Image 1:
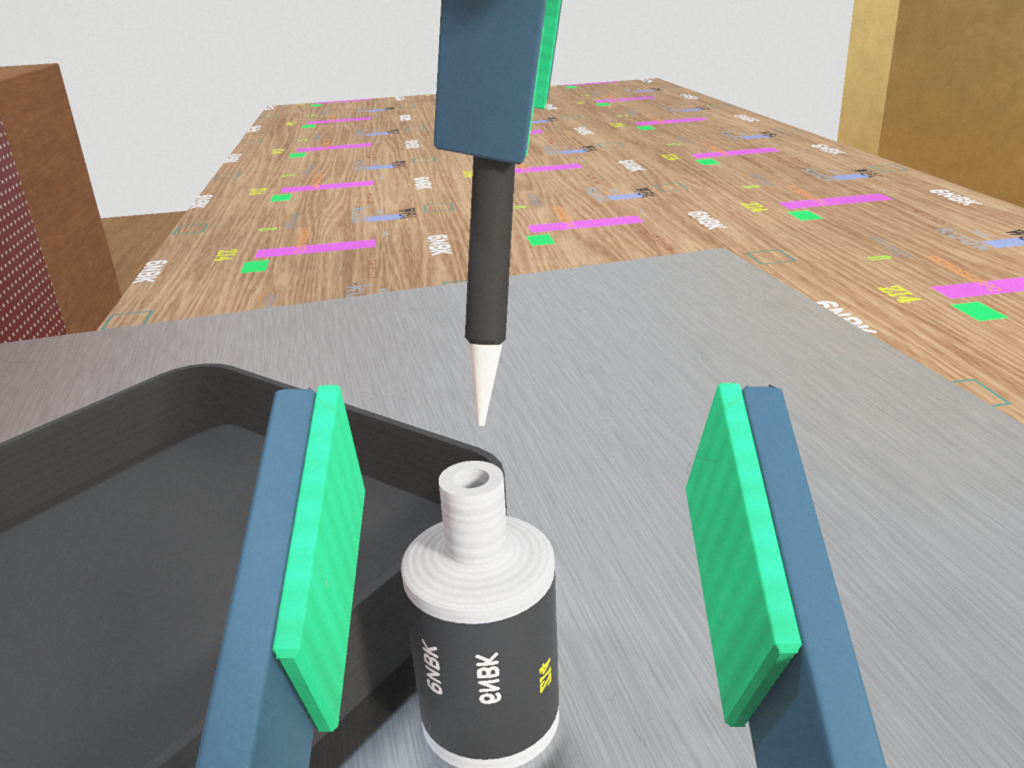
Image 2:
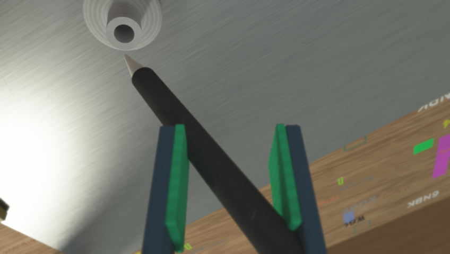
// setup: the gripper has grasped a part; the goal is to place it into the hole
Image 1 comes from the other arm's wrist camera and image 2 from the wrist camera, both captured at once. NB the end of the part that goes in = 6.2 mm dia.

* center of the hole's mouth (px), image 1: (471, 478)
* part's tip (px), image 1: (480, 425)
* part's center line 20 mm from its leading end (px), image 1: (486, 318)
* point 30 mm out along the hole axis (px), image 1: (459, 336)
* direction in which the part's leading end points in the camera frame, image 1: [-0.06, 0.99, 0.15]
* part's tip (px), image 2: (125, 55)
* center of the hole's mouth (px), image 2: (124, 33)
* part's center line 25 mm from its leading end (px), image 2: (154, 92)
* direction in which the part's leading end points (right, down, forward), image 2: [-0.54, -0.56, 0.63]
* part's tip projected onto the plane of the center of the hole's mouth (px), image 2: (125, 41)
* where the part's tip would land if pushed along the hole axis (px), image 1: (484, 479)

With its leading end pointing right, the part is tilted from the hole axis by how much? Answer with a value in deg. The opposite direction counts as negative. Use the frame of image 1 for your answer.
-7

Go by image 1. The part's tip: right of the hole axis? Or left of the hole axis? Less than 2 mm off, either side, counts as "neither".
right

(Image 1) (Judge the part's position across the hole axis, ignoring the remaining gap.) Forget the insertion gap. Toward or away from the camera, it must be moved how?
Away from the camera

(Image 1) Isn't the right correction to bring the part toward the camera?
No

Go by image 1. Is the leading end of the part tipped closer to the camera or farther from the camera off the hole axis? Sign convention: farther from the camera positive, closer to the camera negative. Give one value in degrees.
-18

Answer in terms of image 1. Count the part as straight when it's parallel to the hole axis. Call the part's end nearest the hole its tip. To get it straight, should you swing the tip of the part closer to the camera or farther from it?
farther

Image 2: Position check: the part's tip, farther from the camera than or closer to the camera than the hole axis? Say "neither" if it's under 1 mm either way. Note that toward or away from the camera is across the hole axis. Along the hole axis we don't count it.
farther

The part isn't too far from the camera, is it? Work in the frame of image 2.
Yes, it is.
